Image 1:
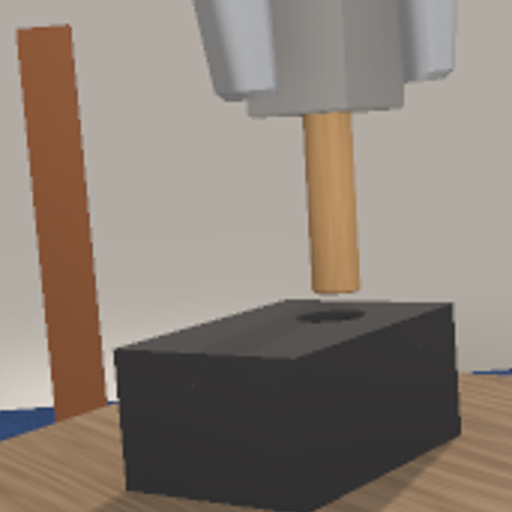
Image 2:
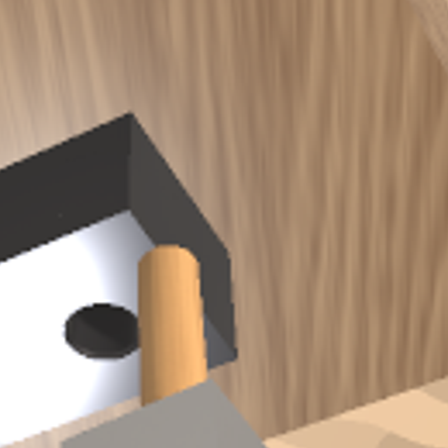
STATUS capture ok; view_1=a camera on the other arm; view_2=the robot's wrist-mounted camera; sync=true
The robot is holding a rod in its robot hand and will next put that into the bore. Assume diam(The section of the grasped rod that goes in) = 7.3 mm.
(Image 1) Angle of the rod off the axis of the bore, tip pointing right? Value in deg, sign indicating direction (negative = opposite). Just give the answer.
-1

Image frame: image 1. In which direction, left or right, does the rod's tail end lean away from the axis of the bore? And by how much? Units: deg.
Right, 1°

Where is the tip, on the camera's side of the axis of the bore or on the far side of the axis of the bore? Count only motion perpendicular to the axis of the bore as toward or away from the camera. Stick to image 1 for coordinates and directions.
Far side

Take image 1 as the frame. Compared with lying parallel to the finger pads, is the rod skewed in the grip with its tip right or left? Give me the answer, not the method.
Left

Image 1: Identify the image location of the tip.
(336, 291)

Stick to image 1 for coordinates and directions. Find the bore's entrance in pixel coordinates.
(330, 316)

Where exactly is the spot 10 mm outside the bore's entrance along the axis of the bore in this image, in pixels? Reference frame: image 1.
(325, 245)

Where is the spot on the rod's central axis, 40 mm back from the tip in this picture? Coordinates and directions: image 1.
(322, 24)

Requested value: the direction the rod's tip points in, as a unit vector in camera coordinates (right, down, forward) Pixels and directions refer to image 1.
[0.06, 0.99, 0.10]

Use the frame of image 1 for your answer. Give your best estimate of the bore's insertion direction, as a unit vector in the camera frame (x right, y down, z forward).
[0.08, 0.99, 0.13]

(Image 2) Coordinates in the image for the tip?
(167, 266)

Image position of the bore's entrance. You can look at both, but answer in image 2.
(103, 332)

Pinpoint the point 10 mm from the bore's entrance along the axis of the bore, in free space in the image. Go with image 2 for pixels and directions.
(100, 396)

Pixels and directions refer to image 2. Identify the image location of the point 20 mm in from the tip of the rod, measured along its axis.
(174, 400)

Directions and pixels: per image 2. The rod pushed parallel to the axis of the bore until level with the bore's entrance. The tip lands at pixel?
(167, 258)

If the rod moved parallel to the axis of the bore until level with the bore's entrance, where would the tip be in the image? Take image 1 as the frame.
(337, 300)

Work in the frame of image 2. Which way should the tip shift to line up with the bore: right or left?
Left
